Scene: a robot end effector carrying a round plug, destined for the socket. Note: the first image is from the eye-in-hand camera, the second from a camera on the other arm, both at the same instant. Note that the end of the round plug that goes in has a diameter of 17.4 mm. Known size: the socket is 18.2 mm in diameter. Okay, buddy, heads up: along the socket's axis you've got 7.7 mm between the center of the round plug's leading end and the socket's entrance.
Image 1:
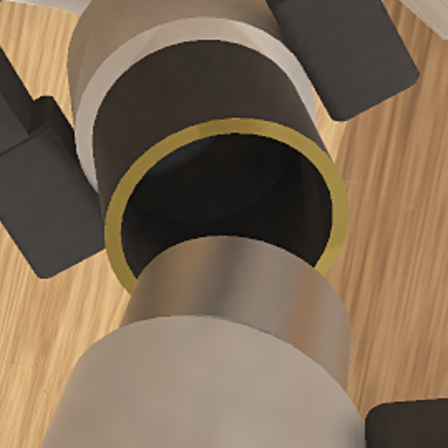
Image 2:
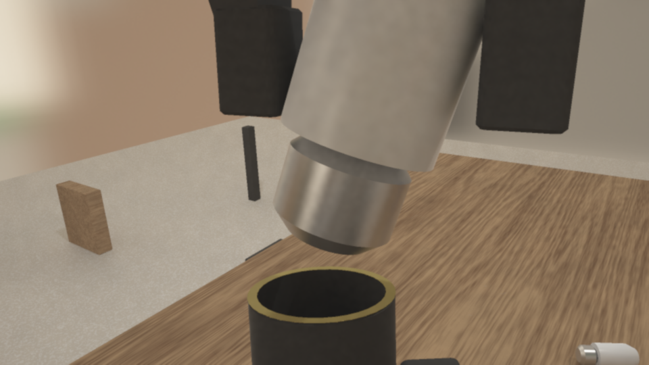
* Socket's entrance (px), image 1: (227, 226)
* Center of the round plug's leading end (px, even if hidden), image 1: (244, 305)
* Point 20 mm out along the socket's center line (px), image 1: (280, 393)
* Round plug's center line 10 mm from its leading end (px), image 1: (222, 397)
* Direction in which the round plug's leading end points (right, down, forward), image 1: [0.24, -0.43, 0.87]
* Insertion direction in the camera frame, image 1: [-0.11, -0.40, 0.91]
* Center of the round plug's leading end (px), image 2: (326, 234)
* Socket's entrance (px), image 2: (321, 290)
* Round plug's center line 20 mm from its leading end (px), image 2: (371, 99)
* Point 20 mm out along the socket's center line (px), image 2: (315, 149)
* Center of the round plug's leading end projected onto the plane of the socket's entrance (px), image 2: (328, 285)
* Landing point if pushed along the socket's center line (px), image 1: (226, 248)
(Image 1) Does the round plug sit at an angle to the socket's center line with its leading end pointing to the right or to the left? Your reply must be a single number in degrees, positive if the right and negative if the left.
20.1
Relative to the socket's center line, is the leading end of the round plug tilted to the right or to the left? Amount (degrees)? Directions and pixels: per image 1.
Right, 20.1°
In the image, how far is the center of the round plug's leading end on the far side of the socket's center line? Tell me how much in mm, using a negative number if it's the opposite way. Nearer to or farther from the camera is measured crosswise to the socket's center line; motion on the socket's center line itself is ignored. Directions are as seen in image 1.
2.1
